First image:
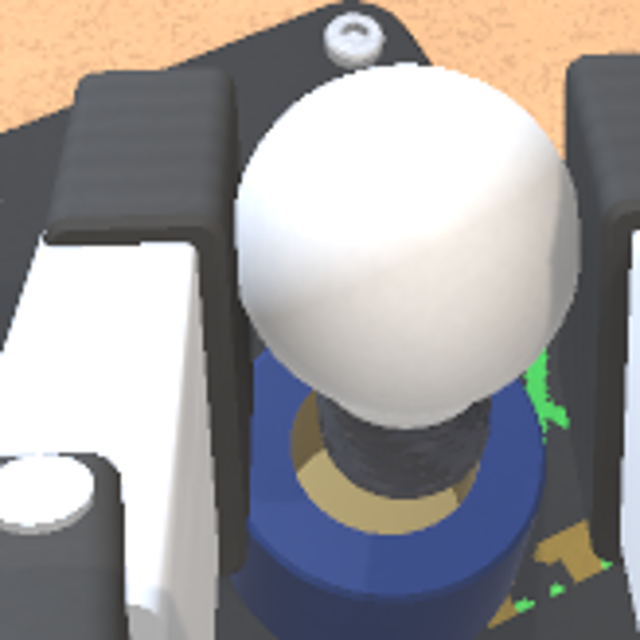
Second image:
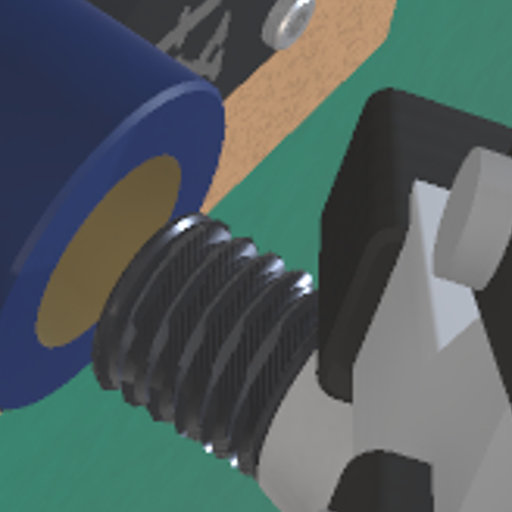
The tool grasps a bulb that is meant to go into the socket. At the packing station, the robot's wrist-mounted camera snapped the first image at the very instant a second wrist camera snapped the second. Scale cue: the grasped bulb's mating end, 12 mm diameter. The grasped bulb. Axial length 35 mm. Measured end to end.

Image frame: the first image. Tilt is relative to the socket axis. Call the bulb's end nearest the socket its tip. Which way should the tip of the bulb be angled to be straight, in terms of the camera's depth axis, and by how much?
Toward the camera, 3°
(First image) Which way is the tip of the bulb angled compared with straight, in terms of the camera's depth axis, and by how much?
Away from the camera, 3°
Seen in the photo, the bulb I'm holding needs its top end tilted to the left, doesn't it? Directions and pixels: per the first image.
No
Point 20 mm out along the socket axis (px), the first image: (411, 299)
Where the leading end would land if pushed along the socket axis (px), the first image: (399, 444)
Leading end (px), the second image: (149, 296)
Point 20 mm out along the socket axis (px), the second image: (389, 445)
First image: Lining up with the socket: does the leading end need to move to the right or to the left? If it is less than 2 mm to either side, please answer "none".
none
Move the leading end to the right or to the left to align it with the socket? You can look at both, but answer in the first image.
Left
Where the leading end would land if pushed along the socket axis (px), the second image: (104, 265)
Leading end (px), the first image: (403, 423)
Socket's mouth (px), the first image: (385, 445)
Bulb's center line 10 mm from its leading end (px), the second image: (290, 382)
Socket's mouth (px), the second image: (110, 252)
